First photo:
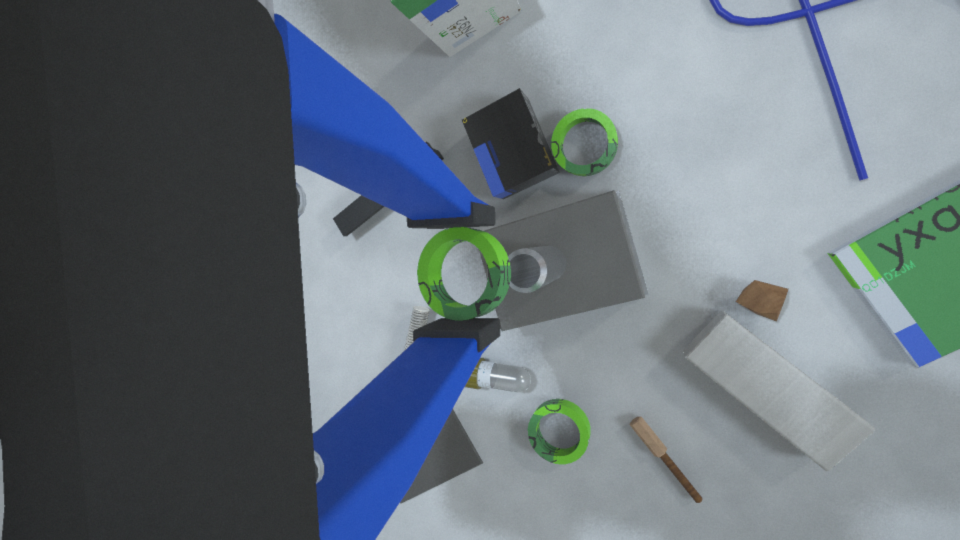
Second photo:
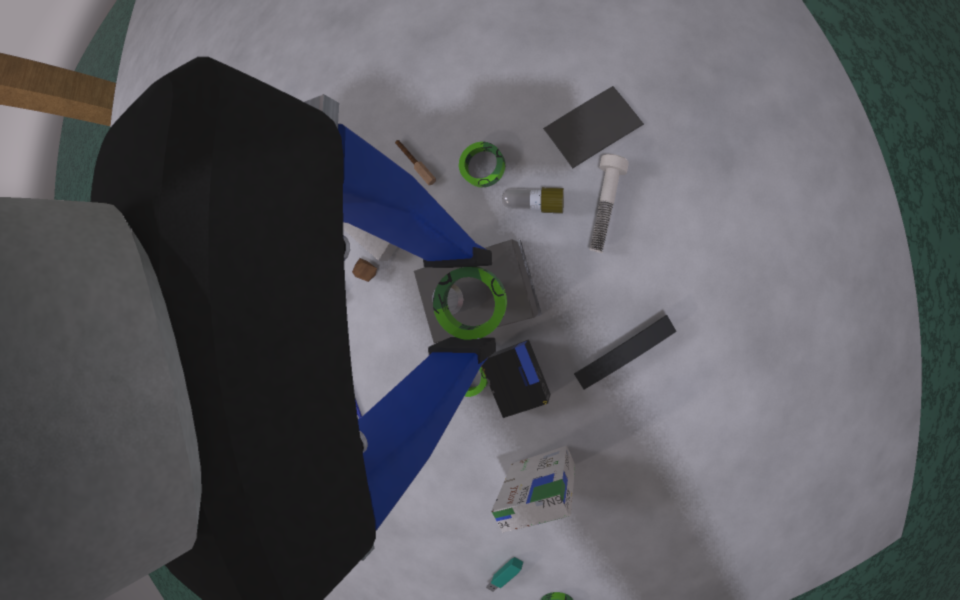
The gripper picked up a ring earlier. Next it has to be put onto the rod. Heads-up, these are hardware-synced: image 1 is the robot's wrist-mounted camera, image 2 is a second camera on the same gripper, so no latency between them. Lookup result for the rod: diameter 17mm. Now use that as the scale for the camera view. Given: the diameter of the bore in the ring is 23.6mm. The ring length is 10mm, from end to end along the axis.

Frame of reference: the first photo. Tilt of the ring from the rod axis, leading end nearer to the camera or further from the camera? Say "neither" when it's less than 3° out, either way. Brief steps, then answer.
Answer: Leading end at (469, 273)
10 mm back along its center line: (456, 273)
If it were straight, that would be at (459, 275)
The difference has a component of 2.6 px further from the camera
At about 2.69 px/mm, that's 2.6 / 2.69 = 1.0 mm
Its rear end leans asin(1.0 / 10) = 6° that way, so its leading end points nearer to the camera
Answer: Nearer
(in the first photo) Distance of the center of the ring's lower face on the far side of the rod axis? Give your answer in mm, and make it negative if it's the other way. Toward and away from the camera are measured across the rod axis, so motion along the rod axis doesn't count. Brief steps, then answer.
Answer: The first photo: leading end at (469, 273), rod at (523, 271)
The second photo: leading end at (472, 301), rod at (446, 299)
Let g be the gap along the axis, d the offset away from the first photo's camera, and s the offset downward in the first photo
s ≈ -4.2 mm
In the first photo it looks 19.0 mm out along the axis: 0.24 g + 0.97 d + 0.05 s = 19.0
In the second photo it looks -11.7 mm out along the axis: 0.35 g - 0.93 d + 0.07 s = -11.7
Solving: g = 12.1 mm, d = 16.8 mm
Answer: 16.8
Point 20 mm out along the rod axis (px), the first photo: (509, 275)
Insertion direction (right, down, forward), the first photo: [0.32, -0.07, 0.95]
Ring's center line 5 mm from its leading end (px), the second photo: (470, 302)
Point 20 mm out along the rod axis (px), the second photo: (431, 302)
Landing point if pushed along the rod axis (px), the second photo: (478, 299)
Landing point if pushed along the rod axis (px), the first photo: (480, 270)
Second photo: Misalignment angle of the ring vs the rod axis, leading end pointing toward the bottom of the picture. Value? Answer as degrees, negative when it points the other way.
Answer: -5
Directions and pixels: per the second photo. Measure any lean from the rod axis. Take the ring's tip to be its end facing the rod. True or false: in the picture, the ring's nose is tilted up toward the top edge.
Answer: True
